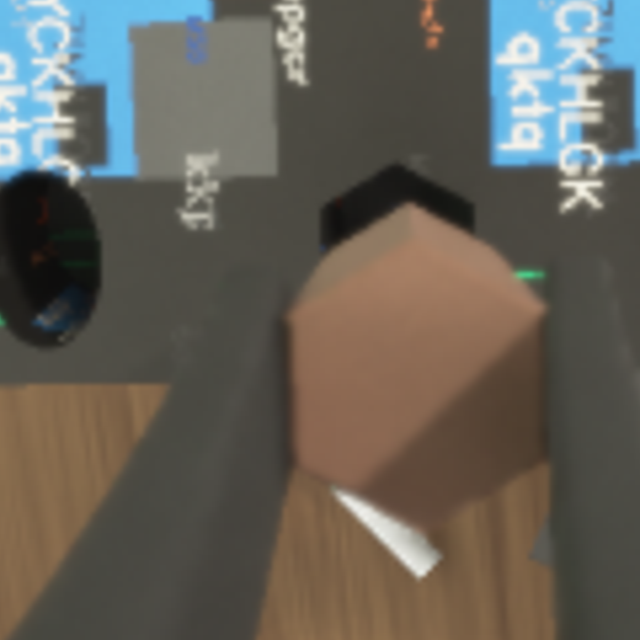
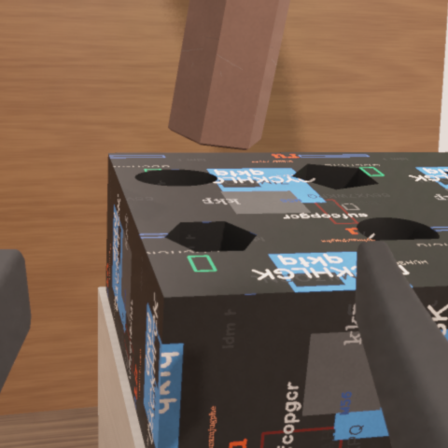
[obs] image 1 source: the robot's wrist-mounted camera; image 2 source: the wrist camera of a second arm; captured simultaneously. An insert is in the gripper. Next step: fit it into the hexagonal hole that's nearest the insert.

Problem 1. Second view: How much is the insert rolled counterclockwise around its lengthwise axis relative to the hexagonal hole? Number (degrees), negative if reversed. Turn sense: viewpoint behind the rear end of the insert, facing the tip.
0
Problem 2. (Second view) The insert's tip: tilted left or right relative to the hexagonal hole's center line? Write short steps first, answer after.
Tip at (214, 135)
30 mm back along its center line: (238, 13)
If it were straight, that would be at (222, 11)
The difference has a component of 16.0 px right
At about 4.27 px/mm, that's 16.0 / 4.27 = 3.7 mm
Its rear end leans asin(3.7 / 30) = 7° that way, so its tip points left
Answer: Left
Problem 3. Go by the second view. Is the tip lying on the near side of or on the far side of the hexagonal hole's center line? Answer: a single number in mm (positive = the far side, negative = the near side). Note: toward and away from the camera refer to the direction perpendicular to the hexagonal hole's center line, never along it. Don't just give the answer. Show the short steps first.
Tip at (214, 135), hexagonal hole at (211, 235)
Gap along the axis ≈ 27.5 mm
Pushed straight in, it lands at (208, 239)
Its miss has a component of 4.0 px to the near side
Scale that way ≈ 1.38 px/mm
Offset = 4.0 / 1.38 = 2.9 mm
Answer: -2.9
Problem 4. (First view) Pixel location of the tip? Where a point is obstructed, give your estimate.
(411, 297)
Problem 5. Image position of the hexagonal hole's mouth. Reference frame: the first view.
(398, 249)
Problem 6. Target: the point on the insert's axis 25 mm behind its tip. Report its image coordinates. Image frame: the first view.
(412, 315)
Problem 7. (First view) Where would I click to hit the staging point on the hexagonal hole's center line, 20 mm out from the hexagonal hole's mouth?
(392, 276)
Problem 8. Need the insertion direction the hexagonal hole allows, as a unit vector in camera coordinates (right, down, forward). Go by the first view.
[0.00, -0.16, 0.99]
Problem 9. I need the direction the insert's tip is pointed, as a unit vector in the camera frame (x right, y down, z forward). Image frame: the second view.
[-0.18, 0.92, 0.35]
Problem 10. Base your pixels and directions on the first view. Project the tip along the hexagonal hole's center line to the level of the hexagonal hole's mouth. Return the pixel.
(417, 258)
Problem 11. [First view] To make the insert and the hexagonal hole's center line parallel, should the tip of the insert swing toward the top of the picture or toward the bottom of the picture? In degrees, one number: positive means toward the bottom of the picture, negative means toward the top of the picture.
-7
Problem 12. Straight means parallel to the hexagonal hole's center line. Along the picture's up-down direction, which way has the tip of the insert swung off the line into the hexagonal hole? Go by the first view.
Downward
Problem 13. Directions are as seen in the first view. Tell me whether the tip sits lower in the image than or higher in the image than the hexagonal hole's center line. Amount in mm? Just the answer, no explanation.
Lower, 1.3 mm
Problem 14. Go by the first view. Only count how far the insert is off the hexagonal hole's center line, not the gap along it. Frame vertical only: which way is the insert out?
Toward the bottom
